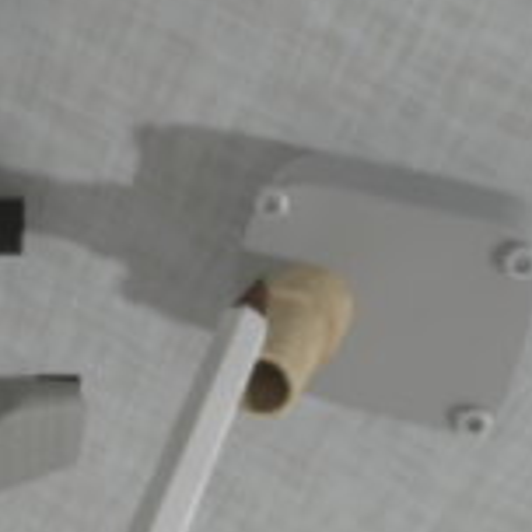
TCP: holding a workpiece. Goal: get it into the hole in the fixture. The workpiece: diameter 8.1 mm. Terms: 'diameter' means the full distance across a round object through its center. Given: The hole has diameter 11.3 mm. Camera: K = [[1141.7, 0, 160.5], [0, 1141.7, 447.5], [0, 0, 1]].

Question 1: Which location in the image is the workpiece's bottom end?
(266, 272)
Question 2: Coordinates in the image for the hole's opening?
(259, 386)
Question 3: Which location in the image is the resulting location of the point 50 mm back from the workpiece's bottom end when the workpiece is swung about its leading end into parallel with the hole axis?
(164, 413)
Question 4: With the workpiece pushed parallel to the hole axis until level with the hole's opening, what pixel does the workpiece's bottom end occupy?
(266, 272)
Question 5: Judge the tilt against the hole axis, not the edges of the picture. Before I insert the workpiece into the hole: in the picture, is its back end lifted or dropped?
Dropped
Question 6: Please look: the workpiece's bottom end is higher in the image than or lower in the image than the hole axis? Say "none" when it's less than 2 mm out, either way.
higher
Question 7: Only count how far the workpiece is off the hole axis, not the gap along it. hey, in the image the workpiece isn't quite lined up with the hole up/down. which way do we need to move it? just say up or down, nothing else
down
